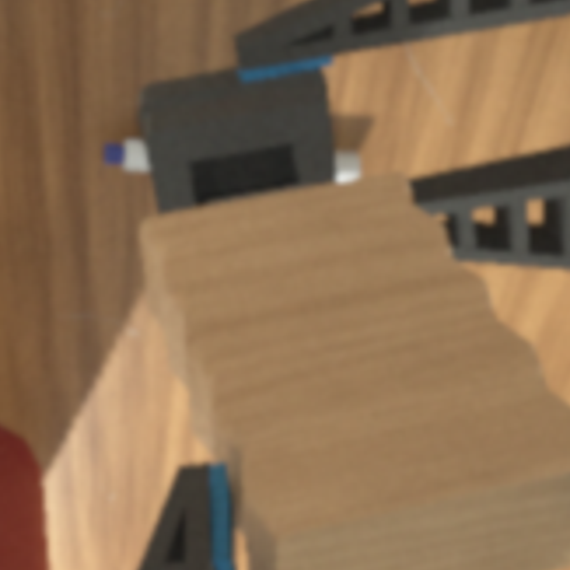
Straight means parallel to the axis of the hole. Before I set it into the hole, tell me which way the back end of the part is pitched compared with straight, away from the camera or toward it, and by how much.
Away from the camera by 7°
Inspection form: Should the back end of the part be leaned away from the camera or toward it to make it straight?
The back end should be leaned 7° toward the camera.
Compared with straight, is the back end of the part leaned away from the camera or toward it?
Away from the camera
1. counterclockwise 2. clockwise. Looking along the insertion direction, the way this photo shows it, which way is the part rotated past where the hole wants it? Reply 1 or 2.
2
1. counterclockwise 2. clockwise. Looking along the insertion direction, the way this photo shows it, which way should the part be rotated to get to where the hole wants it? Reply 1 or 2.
1
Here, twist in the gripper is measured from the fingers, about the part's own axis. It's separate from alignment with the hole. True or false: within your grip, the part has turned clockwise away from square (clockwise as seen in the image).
True
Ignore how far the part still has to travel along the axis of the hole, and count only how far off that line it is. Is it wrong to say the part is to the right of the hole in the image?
No
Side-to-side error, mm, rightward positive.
1.7 mm
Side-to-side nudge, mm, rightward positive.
-1.7 mm
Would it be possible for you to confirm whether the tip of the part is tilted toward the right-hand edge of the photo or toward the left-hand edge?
It is tilted toward the left-hand edge.
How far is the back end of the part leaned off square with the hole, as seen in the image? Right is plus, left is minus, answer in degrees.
10°
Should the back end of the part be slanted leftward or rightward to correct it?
It should be slanted leftward.
